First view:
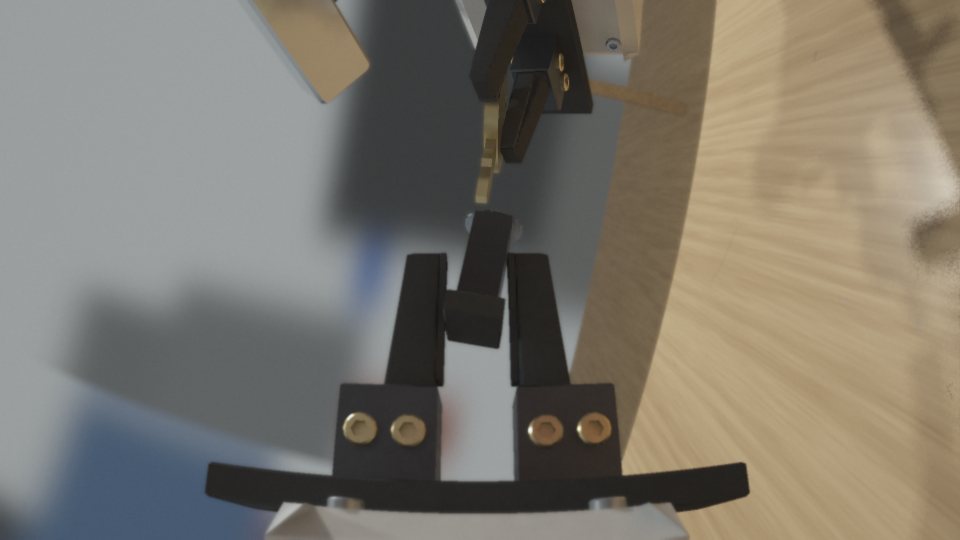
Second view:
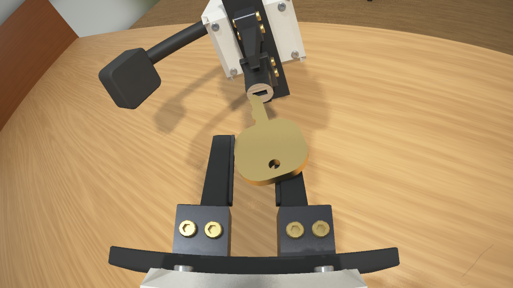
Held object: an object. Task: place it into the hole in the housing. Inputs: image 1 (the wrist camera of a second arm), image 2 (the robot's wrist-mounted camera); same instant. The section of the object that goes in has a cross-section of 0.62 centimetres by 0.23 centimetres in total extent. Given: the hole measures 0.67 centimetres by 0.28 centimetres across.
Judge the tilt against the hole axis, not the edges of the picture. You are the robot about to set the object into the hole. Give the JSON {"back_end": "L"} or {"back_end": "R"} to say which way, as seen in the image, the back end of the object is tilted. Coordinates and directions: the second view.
{"back_end": "R"}

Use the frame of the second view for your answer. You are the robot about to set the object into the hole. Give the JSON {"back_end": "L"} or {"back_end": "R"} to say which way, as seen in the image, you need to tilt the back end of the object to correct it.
{"back_end": "L"}

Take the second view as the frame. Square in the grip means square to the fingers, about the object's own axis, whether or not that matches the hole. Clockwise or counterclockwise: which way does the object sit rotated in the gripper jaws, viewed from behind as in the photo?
Counterclockwise

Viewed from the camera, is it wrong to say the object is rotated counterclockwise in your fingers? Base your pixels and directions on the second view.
No

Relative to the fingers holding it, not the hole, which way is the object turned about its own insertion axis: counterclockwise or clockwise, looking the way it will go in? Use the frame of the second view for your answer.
Counterclockwise

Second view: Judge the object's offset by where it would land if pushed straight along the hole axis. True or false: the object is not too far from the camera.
True

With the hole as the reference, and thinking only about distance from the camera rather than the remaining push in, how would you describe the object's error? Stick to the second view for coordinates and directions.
Closer to the camera than the target

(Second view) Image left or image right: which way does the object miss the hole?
Image left

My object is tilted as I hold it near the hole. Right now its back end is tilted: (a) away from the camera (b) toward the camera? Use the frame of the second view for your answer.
b
